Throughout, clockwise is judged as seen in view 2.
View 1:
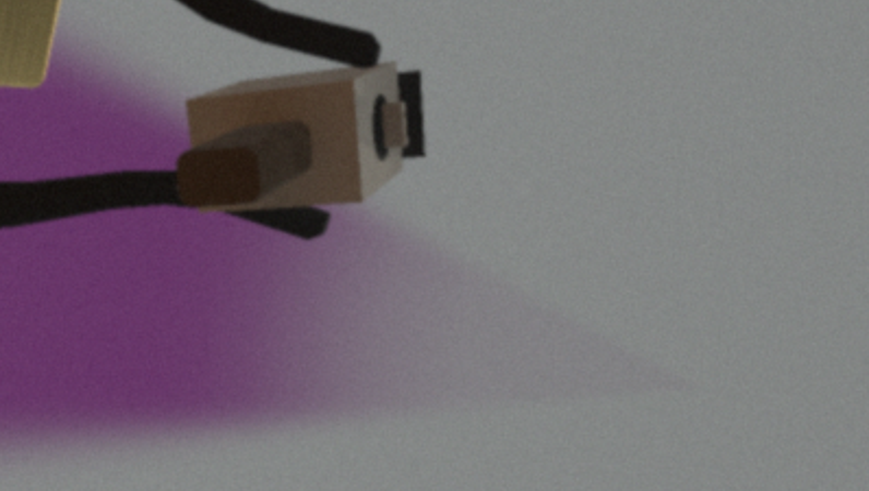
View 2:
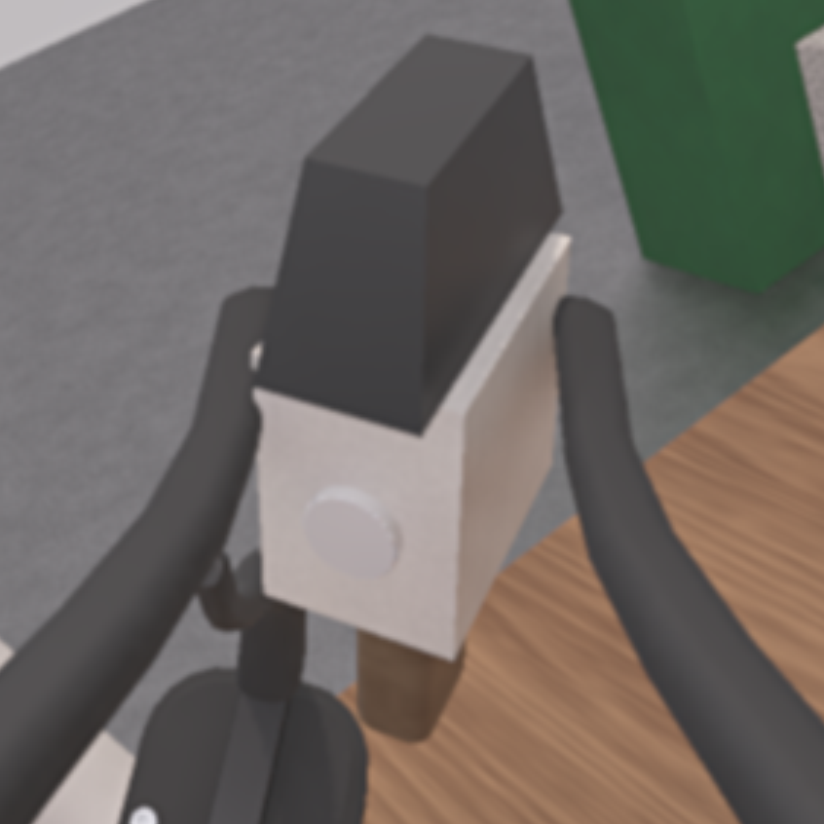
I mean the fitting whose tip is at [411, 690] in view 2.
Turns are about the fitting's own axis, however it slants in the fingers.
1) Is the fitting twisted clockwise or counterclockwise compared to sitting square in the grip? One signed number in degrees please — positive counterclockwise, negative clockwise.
-21
